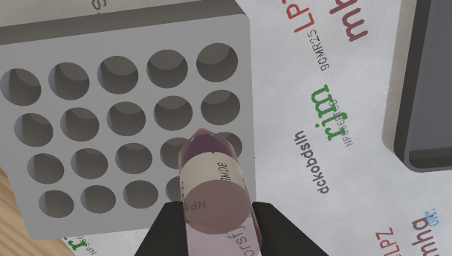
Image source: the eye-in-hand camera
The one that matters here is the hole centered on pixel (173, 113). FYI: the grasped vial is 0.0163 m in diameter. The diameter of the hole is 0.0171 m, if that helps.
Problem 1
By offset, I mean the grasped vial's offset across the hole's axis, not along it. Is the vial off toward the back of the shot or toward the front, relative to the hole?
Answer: Toward the front
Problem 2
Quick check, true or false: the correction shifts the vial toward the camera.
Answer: False
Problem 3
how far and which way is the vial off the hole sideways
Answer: 9.5 mm right
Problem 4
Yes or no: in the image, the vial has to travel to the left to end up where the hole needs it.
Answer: Yes
